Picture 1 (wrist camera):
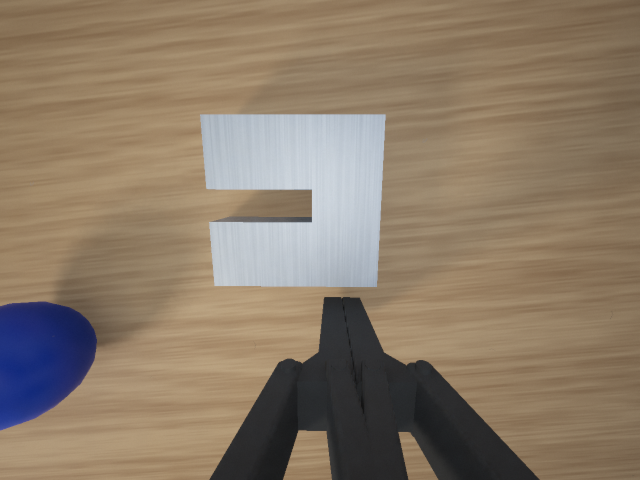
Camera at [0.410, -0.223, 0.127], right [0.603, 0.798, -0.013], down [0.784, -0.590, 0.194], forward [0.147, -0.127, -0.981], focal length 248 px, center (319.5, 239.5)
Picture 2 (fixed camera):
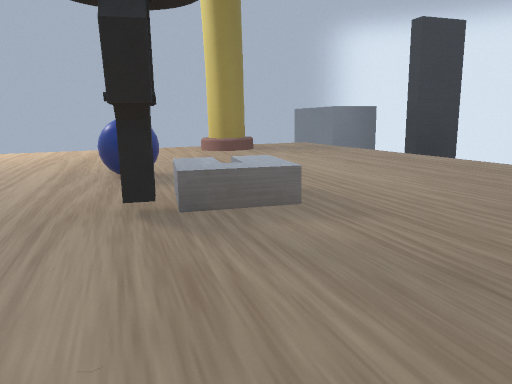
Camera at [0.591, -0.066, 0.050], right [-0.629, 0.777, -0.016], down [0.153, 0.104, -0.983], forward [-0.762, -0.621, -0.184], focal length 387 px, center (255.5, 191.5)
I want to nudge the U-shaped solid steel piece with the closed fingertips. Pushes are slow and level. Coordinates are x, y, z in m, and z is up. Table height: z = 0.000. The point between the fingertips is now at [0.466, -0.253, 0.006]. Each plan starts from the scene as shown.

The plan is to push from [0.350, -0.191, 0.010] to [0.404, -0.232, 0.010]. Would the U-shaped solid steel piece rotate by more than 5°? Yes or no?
No

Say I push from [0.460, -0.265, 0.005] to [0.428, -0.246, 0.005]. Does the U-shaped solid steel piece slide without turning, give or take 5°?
Yes

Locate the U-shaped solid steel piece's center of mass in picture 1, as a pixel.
[300, 204]
